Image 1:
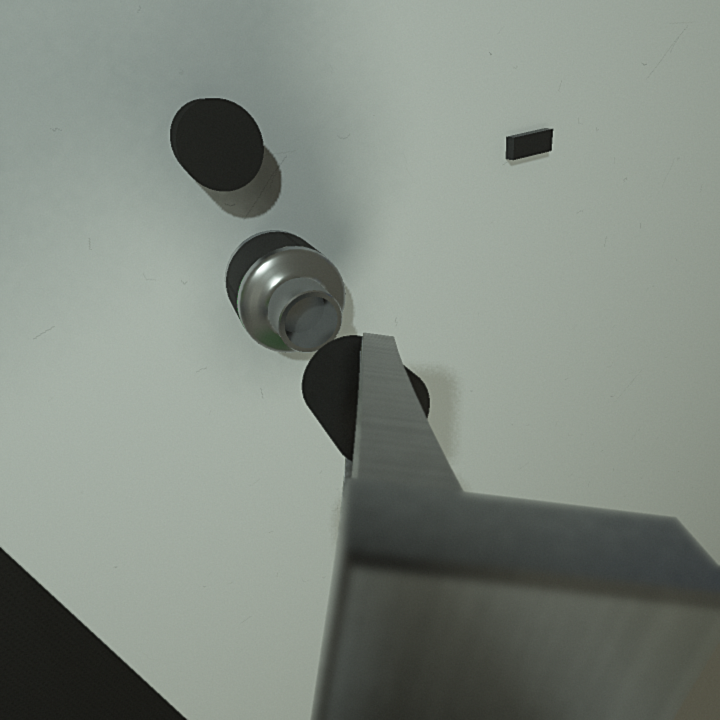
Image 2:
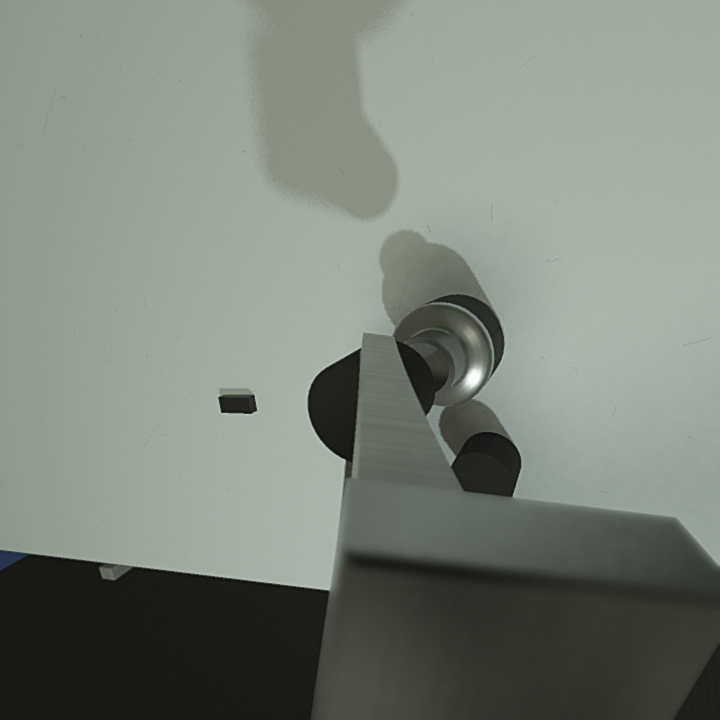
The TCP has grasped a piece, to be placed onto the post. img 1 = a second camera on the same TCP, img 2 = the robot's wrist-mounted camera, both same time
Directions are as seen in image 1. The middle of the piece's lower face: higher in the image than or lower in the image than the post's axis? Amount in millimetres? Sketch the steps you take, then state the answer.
Leading end at (345, 378), post at (311, 322)
Gap along the axis ≈ 39.0 mm
Pushed straight on, it lands at (310, 334)
Its miss has a component of 10.7 px toward the bottom of the picture
Scale that way ≈ 2.23 px/mm
Offset = 10.7 / 2.23 = 4.8 mm
Answer: 4.8 mm lower
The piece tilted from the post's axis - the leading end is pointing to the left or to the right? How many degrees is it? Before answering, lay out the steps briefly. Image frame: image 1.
Leading end at (345, 378)
10 mm back along its center line: (358, 391)
If it were straight, that would be at (357, 393)
The difference has a component of 0.8 px to the right
At about 2.88 px/mm, that's 0.8 / 2.88 = 0.3 mm
Its rear end leans asin(0.3 / 10) = 2° that way, so its leading end points to the left
Answer: 2 deg left
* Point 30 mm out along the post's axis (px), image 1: (338, 354)
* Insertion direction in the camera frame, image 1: [-0.40, -0.44, 0.80]
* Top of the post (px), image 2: (422, 368)
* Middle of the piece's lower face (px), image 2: (390, 384)
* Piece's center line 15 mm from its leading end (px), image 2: (372, 399)
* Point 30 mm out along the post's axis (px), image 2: (397, 389)
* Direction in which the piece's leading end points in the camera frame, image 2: [0.45, -0.28, 0.85]
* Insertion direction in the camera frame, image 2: [0.43, -0.24, 0.87]
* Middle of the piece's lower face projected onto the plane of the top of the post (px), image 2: (425, 358)
